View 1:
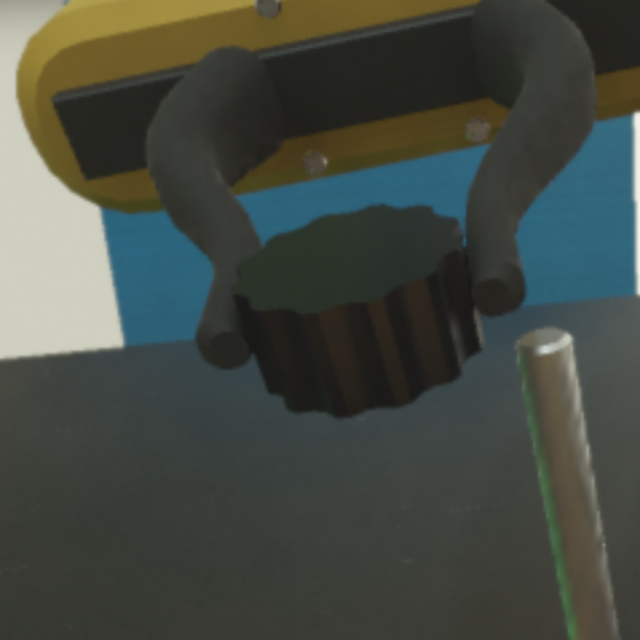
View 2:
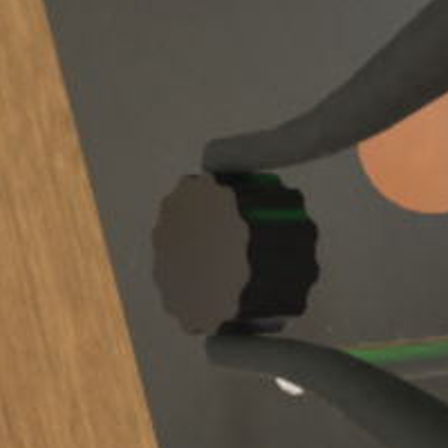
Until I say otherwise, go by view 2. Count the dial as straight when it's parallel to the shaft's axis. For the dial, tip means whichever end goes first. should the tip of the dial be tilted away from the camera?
yes
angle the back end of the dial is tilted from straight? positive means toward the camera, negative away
-7°
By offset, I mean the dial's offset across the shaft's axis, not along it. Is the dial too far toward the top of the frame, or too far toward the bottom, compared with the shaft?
Too far toward the top
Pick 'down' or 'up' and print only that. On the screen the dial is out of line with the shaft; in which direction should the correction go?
down
